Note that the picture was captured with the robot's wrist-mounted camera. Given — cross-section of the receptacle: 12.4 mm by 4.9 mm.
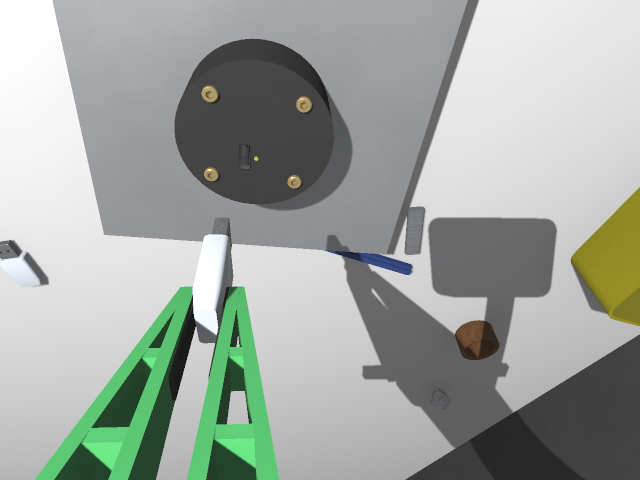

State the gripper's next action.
Twist the held plug 5° clockwise, as seen from its tail end. Shift the held plug 4 mm right and 13 mm farther from the camera. Then push it straight in.

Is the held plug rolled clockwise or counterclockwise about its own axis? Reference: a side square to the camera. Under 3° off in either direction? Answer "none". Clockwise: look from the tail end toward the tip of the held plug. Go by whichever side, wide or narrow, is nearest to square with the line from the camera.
Counterclockwise
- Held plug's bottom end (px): (223, 231)
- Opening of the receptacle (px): (244, 157)
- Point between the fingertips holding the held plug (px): (213, 297)
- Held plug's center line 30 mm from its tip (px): (211, 301)
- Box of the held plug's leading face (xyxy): [214, 217, 232, 245]
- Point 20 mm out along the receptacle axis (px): (241, 180)
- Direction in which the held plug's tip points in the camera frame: [-0.06, -0.65, 0.76]
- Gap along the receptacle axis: 71 mm
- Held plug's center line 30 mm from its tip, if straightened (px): (211, 301)
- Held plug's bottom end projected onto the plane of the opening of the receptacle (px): (241, 131)
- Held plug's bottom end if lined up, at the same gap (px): (229, 261)
